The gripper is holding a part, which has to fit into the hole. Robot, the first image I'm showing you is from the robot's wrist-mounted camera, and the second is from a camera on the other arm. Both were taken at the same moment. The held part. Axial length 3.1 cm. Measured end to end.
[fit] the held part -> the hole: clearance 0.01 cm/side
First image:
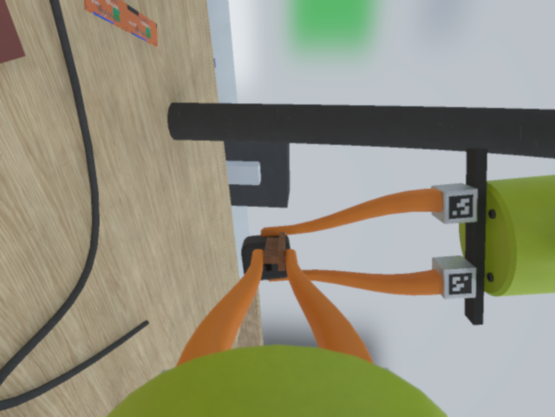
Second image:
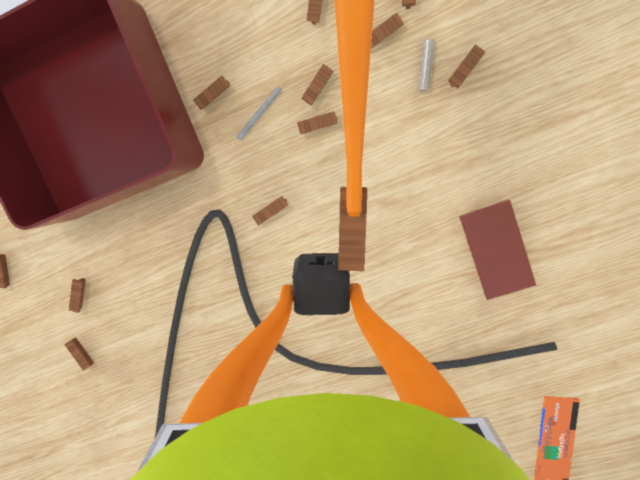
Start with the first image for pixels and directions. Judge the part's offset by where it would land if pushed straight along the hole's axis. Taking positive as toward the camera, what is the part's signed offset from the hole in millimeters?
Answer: +12.9 mm
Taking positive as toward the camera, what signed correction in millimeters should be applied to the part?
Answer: -12.9 mm
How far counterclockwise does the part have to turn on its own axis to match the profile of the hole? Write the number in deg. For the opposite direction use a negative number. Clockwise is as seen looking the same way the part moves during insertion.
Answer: +6
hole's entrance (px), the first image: (262,262)
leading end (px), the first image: (276,240)
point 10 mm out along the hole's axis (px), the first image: (261,270)
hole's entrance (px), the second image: (320,260)
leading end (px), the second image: (351,267)
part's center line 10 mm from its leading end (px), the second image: (352,241)
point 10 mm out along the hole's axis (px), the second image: (320,236)
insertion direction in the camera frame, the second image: [0.02, 0.95, 0.30]
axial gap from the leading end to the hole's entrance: 0.4 mm
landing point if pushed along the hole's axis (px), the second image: (351,268)
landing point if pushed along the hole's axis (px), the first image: (276,240)
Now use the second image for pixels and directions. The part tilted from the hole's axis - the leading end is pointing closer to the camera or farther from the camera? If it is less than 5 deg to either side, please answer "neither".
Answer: neither
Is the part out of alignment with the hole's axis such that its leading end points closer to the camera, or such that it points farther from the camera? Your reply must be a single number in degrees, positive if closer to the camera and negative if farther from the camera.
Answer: +2
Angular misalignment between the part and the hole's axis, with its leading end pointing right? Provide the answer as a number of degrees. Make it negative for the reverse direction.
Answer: -2
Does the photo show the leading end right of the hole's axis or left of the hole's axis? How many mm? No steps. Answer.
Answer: 12.1 mm right
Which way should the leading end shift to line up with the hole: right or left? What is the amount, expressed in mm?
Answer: 12.1 mm left
